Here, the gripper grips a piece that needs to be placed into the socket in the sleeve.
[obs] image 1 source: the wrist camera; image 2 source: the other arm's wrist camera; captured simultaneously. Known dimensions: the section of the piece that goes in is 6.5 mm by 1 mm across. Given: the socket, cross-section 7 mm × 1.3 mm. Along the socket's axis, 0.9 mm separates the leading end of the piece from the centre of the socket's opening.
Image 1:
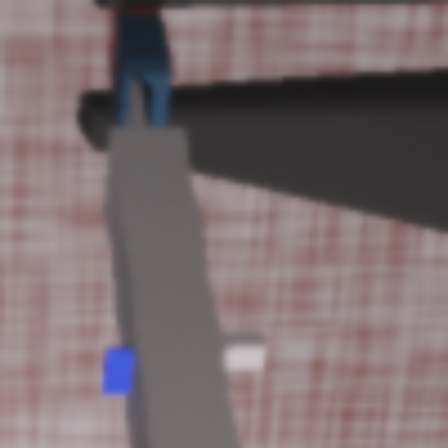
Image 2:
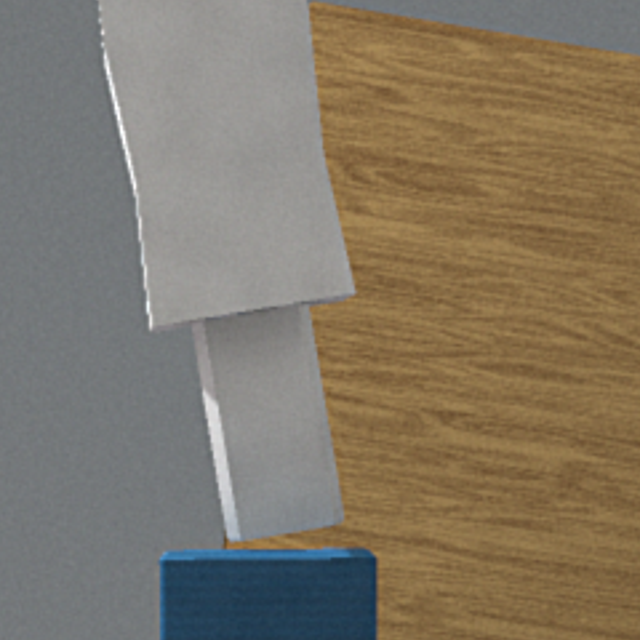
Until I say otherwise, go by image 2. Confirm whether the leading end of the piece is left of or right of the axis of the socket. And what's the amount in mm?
Right, 1.1 mm
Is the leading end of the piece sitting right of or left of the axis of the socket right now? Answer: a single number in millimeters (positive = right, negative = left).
1.1
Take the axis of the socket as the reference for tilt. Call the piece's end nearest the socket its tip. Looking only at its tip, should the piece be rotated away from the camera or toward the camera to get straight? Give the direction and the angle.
Toward the camera, 2°
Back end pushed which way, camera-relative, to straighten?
Away from the camera.
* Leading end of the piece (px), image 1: (133, 101)
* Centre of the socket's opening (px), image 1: (144, 108)
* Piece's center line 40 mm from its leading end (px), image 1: (171, 362)
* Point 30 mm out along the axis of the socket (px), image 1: (167, 252)
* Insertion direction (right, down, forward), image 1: [0.03, -0.53, 0.85]
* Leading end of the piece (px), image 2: (287, 532)
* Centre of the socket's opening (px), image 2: (267, 550)
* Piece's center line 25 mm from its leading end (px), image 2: (210, 77)
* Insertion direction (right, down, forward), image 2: [0.01, 1.00, 0.00]
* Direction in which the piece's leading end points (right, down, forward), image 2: [0.17, 0.99, 0.04]
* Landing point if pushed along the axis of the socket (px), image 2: (287, 549)
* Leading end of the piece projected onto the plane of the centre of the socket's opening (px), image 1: (133, 98)
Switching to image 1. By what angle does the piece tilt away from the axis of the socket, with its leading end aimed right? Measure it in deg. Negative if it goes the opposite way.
0
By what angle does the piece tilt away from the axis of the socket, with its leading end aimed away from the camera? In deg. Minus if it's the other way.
-9
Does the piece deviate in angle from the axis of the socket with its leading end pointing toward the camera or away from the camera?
Toward
